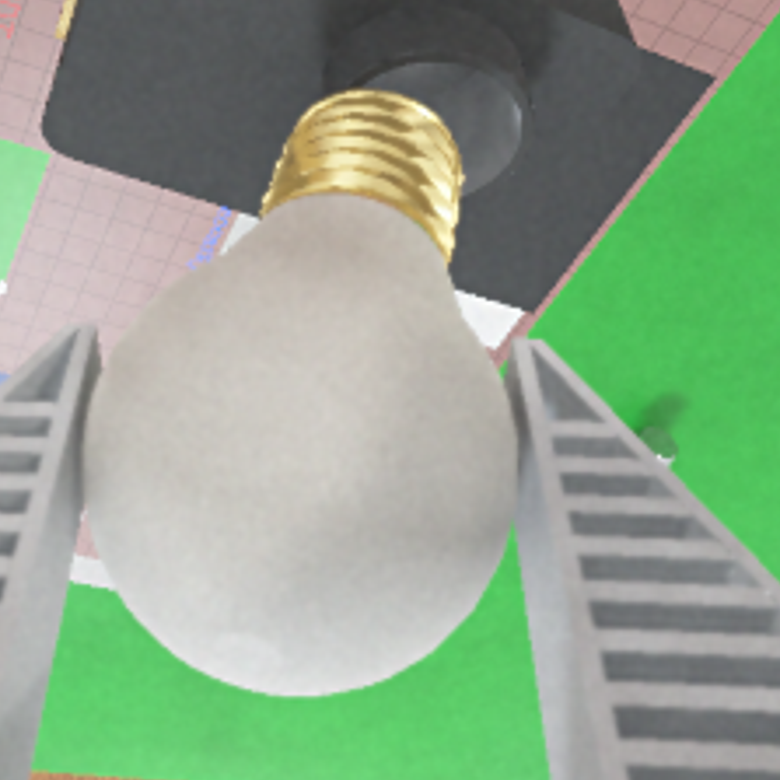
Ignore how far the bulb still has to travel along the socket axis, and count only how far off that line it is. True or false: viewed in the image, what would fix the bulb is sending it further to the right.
True
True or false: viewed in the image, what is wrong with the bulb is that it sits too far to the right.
False
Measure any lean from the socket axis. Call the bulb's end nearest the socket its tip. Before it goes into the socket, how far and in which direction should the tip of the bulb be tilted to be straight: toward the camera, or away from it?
9° toward the camera
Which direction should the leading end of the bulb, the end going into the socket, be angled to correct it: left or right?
left
